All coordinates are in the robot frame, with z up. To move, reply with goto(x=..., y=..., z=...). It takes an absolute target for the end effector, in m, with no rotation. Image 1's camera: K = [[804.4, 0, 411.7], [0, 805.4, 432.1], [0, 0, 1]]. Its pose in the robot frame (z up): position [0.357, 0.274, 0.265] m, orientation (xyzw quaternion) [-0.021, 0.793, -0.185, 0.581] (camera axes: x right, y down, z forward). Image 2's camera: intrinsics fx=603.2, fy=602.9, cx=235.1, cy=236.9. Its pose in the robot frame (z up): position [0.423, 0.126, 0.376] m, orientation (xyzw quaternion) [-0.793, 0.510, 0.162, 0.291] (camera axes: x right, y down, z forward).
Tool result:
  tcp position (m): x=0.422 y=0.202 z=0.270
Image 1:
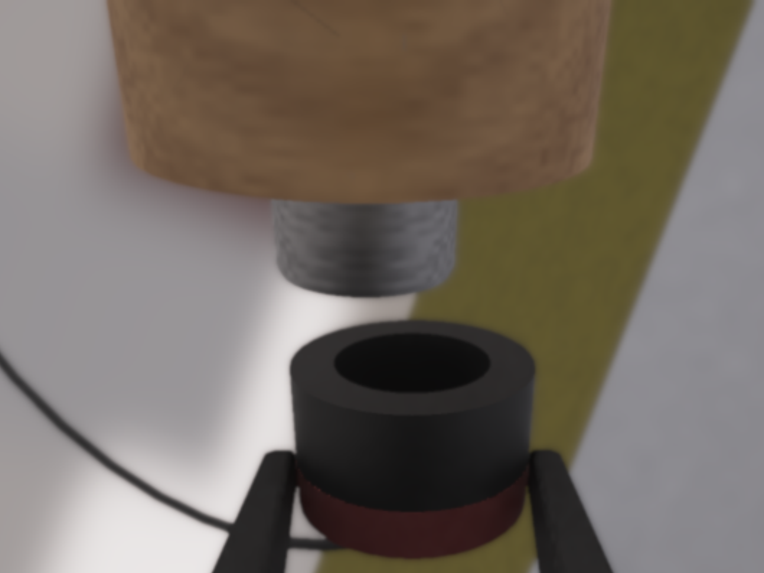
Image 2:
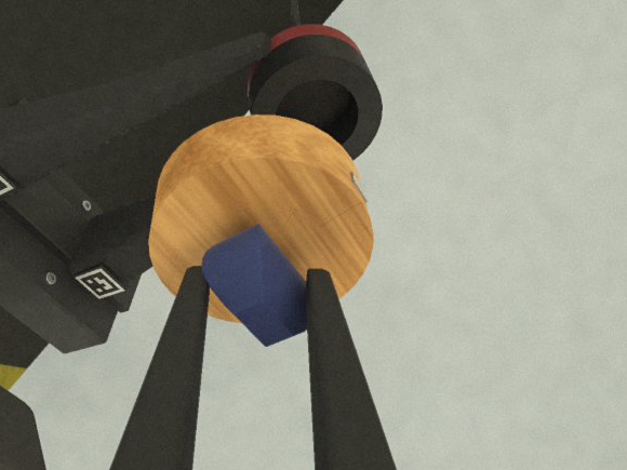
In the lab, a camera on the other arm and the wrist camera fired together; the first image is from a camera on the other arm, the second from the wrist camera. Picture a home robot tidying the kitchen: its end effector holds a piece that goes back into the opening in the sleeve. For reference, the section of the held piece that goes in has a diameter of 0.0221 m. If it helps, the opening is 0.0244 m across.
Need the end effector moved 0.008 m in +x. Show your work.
Now at x=0.422 y=0.202 z=0.270
Move by x=0.008 y=0.000 z=0.000
x: 0.422 + 0.008 = 0.430
y: 0.202 + 0.000 = 0.202
z: 0.270 + 0.000 = 0.270
Final answer: goto(x=0.430, y=0.202, z=0.270)
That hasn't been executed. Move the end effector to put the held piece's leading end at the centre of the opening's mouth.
goto(x=0.445, y=0.202, z=0.255)
